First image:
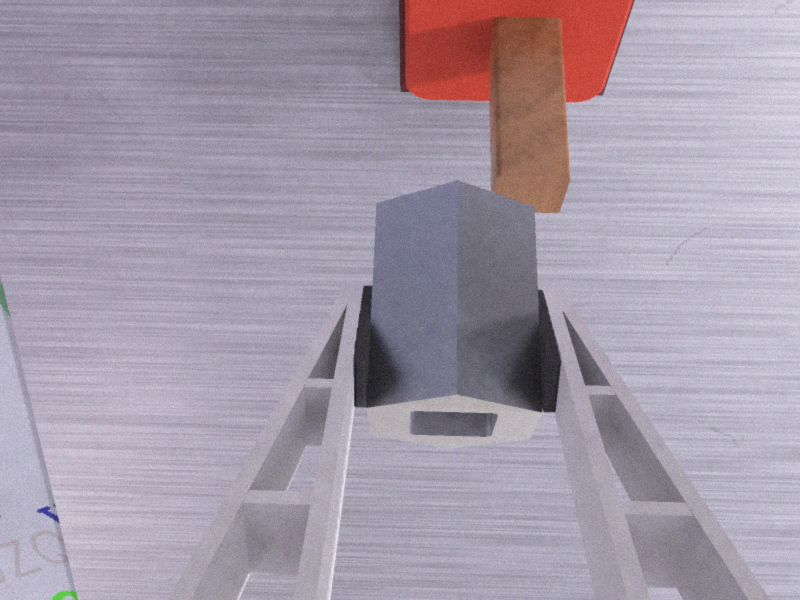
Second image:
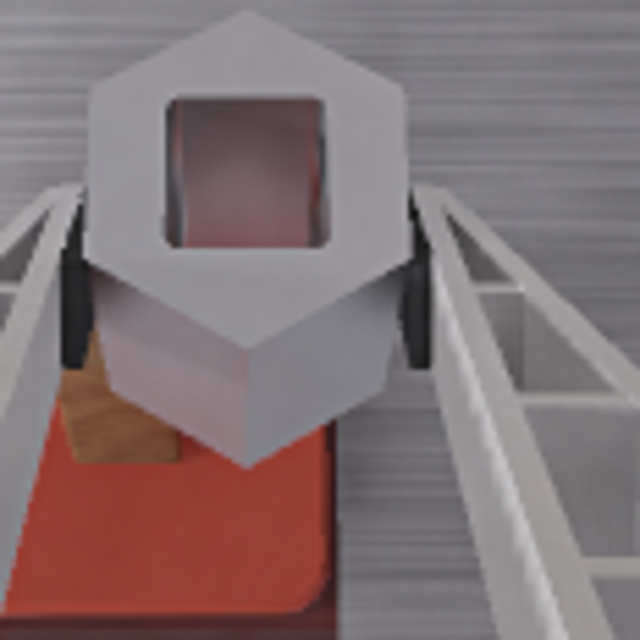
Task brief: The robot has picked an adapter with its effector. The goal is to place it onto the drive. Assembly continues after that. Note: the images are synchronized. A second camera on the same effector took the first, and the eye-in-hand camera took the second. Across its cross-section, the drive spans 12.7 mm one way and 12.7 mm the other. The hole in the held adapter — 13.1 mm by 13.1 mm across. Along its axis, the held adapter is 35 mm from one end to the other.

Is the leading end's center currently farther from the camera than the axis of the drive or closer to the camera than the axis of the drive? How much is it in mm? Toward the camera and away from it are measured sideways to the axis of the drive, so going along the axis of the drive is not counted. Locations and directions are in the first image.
5.6 mm closer

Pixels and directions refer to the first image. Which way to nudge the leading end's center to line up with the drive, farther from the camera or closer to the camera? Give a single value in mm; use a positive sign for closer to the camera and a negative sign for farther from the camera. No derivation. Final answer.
-5.6

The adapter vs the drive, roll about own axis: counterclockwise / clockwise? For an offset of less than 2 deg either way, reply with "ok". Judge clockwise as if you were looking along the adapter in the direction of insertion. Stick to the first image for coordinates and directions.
ok

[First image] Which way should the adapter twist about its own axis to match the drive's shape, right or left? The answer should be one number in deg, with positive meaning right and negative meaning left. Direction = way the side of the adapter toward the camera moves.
0.0

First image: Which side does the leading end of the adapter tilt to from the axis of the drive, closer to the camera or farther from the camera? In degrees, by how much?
0.7 deg farther

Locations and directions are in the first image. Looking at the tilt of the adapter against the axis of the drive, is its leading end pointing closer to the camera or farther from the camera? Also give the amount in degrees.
0.7 deg farther

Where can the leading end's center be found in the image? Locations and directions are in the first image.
(453, 225)

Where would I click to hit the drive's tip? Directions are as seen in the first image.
(529, 194)

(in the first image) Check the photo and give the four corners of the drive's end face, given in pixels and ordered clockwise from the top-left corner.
(497, 175), (571, 176), (559, 213), (490, 211)

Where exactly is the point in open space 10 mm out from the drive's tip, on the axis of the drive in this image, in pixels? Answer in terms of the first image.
(531, 244)

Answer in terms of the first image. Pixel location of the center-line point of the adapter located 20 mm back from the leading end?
(452, 334)

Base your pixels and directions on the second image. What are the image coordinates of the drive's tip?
(110, 306)

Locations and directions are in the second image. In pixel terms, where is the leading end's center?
(246, 316)

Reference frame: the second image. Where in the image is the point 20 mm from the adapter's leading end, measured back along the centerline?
(246, 239)

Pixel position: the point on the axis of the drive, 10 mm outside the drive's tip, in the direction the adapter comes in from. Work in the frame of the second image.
(104, 269)

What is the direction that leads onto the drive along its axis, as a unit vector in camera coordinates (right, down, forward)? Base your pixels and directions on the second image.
[0.00, 0.48, 0.88]

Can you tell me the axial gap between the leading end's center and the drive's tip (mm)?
8.9

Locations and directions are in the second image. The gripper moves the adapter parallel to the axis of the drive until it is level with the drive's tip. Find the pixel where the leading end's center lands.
(246, 346)

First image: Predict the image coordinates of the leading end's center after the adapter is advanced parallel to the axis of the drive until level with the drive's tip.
(453, 180)
